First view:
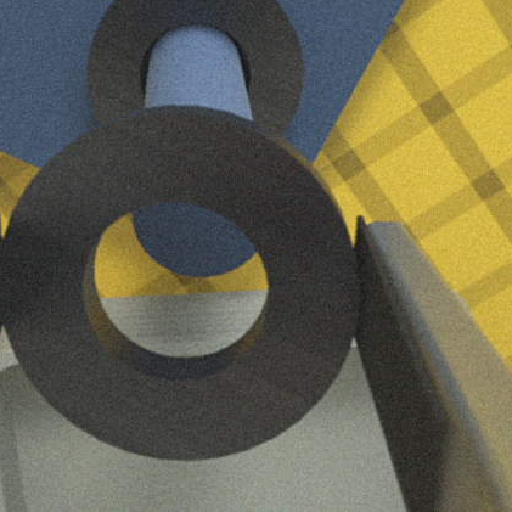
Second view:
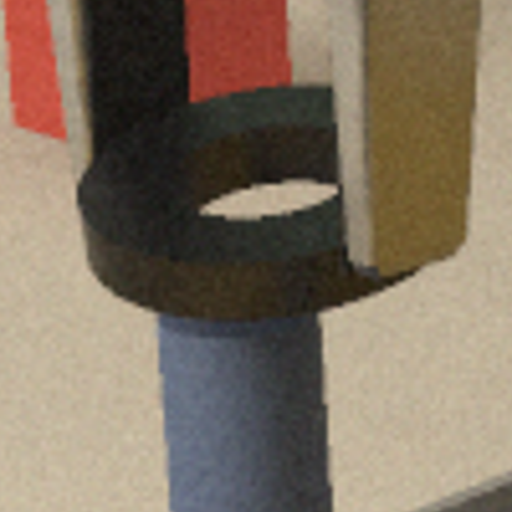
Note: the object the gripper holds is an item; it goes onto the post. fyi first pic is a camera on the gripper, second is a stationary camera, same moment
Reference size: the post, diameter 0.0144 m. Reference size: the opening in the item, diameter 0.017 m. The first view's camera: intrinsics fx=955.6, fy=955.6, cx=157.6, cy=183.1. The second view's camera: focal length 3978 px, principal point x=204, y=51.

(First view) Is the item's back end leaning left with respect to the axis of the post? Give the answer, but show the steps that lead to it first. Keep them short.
Leading end at x=180, y=274
10 mm back along its center line: x=168, y=309
If it were straight, that would be at x=180, y=327
The difference has a component of 11.2 px left
At about 11.52 px/mm, that's 11.2 / 11.52 = 1.0 mm
Its back end leans asin(1.0 / 10) = 6° that way, so its leading end points right
Answer: yes
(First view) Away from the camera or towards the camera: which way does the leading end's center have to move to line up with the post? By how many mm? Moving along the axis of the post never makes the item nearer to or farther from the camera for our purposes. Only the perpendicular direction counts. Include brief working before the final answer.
The first view: leading end at x=180, y=274, post at x=201, y=215
The second view: leading end at x=275, y=228, post at x=238, y=311
Let g be the gap along the axis, d the offset away from the first view's camera, and s the offset to the right in the first view
s ≈ -2.2 mm
In the first view it looks 5.7 mm out along the axis: 0.41 g + 0.91 d + 0.03 s = 5.7
In the second view it looks 7.0 mm out along the axis: 0.95 g + 0.2 d + 0.24 s = 7.0
Solving: g = 7.3 mm, d = 3.1 mm
Answer: towards, 3.1 mm
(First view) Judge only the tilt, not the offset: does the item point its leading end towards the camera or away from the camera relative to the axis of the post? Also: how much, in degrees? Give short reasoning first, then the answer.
Leading end at x=180, y=274
10 mm back along its center line: x=168, y=309
If it were straight, that would be at x=180, y=327
The difference has a component of 17.8 px towards the camera
At about 10.07 px/mm, that's 17.8 / 10.07 = 1.8 mm
Its back end leans asin(1.8 / 10) = 10° that way, so its leading end points away from the camera
Answer: away, 10°
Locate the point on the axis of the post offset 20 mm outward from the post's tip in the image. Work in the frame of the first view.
x=206, y=312
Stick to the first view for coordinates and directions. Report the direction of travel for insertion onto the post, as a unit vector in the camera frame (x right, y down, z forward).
[0.02, -0.37, 0.93]
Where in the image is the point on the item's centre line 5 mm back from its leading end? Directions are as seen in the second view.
x=267, y=177
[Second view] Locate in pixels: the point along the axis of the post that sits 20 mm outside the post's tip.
x=222, y=90
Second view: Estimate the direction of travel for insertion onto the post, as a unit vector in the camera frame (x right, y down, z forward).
[0.07, 0.97, 0.24]
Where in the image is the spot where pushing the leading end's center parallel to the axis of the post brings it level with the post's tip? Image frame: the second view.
x=280, y=308
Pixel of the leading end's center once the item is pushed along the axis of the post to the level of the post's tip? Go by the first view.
x=180, y=242
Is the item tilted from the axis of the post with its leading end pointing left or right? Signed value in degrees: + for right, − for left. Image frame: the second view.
4
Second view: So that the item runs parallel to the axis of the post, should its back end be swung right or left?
right
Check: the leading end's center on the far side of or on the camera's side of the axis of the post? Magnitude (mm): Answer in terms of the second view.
far side, 0.3 mm
